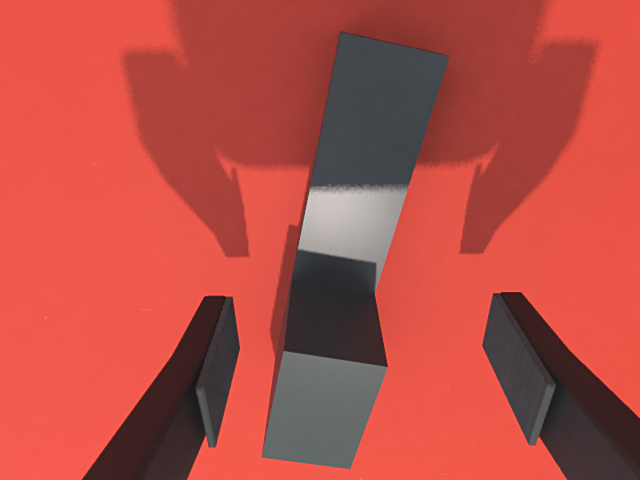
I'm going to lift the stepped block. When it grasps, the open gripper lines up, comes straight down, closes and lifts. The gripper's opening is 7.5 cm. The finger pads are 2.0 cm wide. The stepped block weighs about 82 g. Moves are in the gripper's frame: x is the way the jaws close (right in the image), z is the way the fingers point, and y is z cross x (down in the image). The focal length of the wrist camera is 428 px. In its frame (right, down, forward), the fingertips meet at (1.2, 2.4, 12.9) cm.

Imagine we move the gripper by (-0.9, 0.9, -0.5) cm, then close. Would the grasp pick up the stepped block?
Yes.

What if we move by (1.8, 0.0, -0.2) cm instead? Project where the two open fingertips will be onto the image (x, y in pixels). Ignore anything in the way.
(295, 325) and (549, 322)

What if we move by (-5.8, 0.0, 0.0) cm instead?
(47, 324) and (293, 322)
